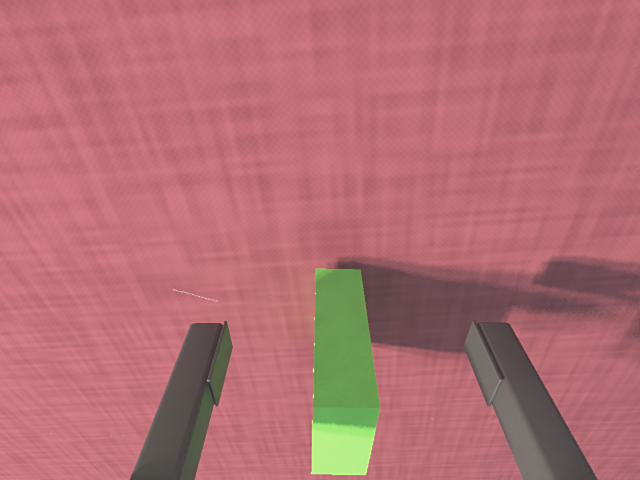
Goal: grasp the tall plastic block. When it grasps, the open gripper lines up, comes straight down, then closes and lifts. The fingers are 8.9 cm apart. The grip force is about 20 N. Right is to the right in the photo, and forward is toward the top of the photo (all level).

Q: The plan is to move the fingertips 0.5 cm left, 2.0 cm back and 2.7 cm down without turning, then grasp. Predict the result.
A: It's held firmly, and lifts cleanly.

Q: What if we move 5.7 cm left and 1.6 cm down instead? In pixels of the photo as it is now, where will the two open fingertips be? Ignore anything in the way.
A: [100, 302] and [315, 302]

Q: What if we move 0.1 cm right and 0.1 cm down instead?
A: [232, 332] and [469, 332]

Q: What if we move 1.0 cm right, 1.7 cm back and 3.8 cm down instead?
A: [270, 296] and [452, 295]

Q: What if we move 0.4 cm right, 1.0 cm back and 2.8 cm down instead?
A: [256, 299] and [451, 299]
